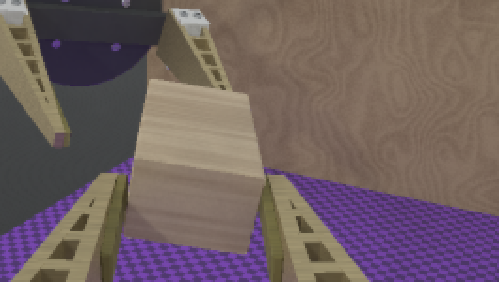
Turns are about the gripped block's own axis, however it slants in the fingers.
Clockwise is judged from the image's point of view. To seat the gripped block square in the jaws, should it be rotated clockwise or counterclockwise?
counterclockwise
